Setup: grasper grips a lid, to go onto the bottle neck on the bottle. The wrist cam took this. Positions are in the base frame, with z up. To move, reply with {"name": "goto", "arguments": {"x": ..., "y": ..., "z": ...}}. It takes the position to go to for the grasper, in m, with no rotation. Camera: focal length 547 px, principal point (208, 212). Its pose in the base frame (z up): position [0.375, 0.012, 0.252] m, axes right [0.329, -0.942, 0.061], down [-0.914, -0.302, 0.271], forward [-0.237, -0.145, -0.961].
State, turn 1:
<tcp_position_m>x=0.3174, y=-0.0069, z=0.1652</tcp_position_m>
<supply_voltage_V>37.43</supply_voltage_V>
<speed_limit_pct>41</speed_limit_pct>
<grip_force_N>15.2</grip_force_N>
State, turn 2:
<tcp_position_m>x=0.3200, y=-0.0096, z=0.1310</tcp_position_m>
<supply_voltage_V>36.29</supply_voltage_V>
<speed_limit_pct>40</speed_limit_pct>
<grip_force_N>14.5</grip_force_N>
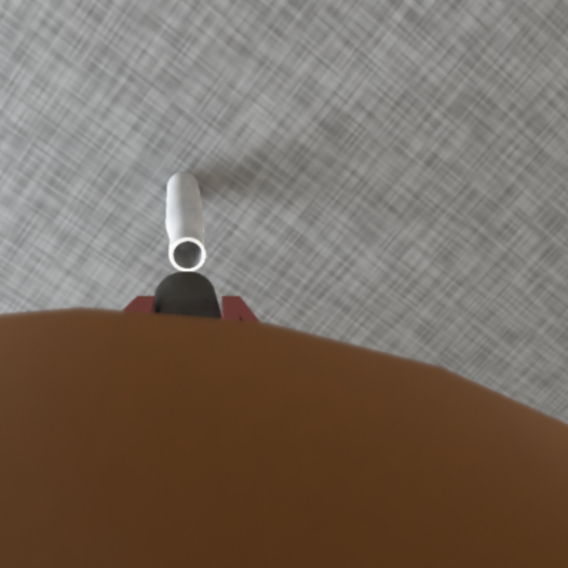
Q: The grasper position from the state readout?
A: x=0.3200, y=-0.0096, z=0.1310
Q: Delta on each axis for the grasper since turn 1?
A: x=0.0026, y=-0.0027, z=-0.0342
